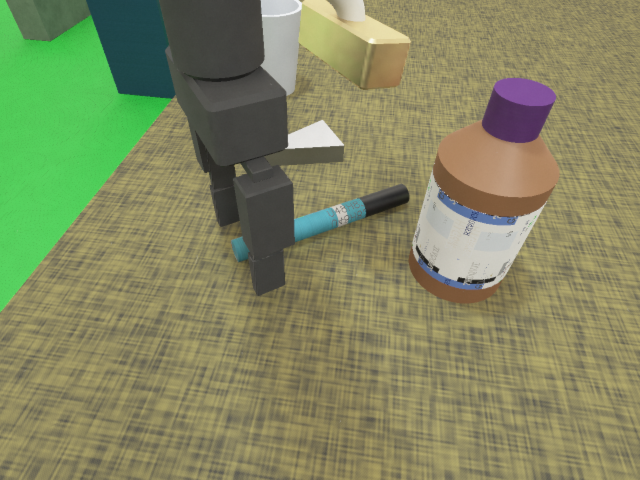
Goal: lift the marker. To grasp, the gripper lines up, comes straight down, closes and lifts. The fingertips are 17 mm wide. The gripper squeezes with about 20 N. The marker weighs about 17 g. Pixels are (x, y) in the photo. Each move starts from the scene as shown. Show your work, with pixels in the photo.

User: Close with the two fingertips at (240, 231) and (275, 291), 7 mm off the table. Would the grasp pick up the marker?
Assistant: Way in: clear.
The fingers overlap it by 9 mm from their tips.
Width at the pads: 17 mm
Once gripped, the pads press on it head-on.
Weight: about 17 g
Center of mass: (325, 220), 60 mm horizontally from the middle of where it's gripped
The pads can hold that.
Answer: Yes

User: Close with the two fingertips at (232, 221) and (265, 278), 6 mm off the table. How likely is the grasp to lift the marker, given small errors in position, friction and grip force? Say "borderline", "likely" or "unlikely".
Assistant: Way in: clear.
The fingers overlap it by 10 mm from their tips.
Width at the pads: 16 mm
Once gripped, the pads press on it head-on.
Weight: about 17 g
Center of mass: (325, 220), 61 mm horizontally from the middle of where it's gripped
The pads can hold that.
Answer: likely

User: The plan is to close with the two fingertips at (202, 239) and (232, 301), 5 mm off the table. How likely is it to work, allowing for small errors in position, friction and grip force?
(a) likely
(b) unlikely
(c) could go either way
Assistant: Way in: clear.
Between the pads: nothing. They close 7 mm to the side of it.
Answer: b

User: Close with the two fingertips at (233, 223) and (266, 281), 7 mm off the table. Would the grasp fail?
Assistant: Way in: clear.
The fingers overlap it by 9 mm from their tips.
Width at the pads: 15 mm
Once gripped, the pads press on it head-on.
Weight: about 17 g
Center of mass: (325, 220), 62 mm horizontally from the middle of where it's gripped
The pads can hold that.
Answer: No.

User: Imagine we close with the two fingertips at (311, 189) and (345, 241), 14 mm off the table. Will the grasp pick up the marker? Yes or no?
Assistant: Way in: clear.
The fingers overlap it by 2 mm from their tips.
They meet a corner or a slope.
That's too steep for friction to hold.
Answer: No
